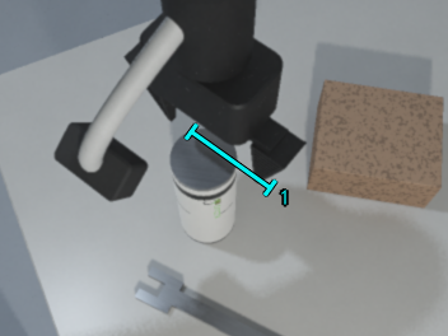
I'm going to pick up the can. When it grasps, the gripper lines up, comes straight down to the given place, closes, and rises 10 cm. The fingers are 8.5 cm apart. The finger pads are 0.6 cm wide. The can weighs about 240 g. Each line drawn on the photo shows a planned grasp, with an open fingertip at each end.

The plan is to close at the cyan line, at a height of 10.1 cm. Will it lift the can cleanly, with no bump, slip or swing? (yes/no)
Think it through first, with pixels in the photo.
Open fingertips: (191, 131) and (270, 187)
Way in: clear.
The fingers overlap it by 3.3 cm from their tips.
They only catch its edge, so the first finger pushes it aside.
Answer: no
